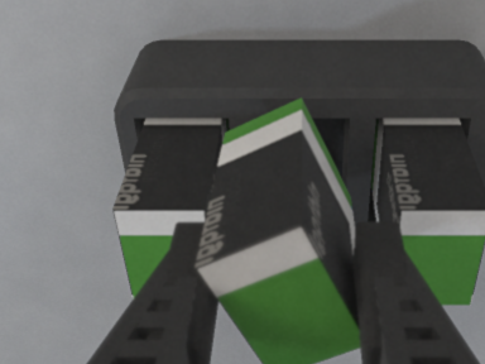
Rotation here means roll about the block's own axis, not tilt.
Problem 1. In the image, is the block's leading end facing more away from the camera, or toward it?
Away
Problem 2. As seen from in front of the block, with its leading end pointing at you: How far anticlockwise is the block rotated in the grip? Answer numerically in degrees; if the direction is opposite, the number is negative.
-25
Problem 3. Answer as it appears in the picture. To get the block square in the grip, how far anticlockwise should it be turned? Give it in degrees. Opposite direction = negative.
-25
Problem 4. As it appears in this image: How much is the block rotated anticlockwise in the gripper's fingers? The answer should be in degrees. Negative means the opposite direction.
25
